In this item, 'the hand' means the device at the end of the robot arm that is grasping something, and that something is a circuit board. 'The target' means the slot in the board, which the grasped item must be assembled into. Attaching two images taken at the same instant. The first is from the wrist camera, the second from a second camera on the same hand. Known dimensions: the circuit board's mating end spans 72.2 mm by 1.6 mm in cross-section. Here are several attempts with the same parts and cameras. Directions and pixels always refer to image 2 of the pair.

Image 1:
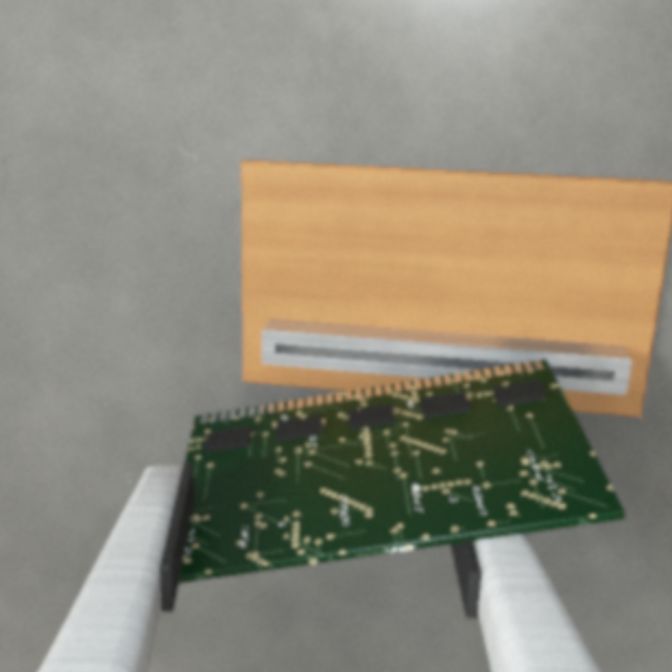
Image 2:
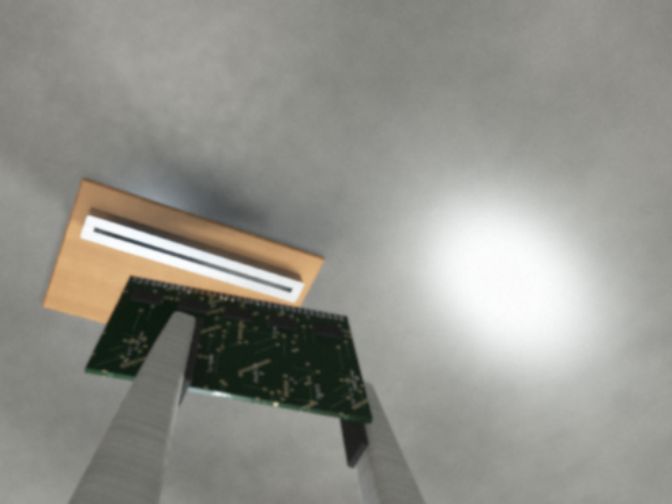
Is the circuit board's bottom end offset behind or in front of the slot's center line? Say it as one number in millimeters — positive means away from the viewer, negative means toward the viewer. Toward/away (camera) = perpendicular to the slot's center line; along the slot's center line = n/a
6
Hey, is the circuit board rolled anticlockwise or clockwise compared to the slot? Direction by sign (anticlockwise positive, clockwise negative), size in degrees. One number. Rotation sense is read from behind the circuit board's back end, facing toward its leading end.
11.5
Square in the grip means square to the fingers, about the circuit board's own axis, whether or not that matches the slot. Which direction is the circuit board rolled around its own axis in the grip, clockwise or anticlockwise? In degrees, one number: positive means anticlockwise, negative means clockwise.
11.5
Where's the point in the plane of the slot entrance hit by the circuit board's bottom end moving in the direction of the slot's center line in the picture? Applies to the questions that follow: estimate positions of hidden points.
[235, 272]
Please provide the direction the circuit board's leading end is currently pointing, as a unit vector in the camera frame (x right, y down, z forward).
[0.03, -0.39, 0.92]

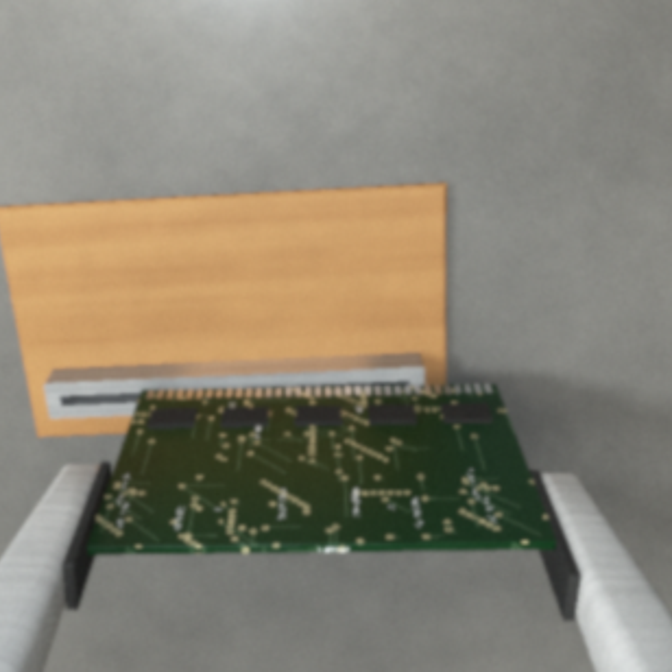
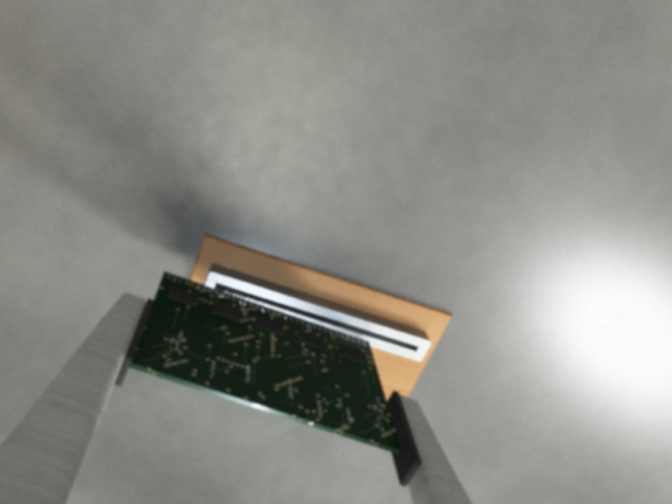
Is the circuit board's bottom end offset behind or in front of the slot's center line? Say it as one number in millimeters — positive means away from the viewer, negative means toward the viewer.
-6
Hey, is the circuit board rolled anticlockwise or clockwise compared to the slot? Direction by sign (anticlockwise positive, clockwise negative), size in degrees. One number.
-1.6
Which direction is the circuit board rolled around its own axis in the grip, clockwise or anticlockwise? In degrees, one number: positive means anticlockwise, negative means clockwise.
2.2
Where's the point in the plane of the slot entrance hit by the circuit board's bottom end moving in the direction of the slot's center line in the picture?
[268, 305]
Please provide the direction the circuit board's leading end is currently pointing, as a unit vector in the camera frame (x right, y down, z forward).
[0.03, -0.39, 0.92]
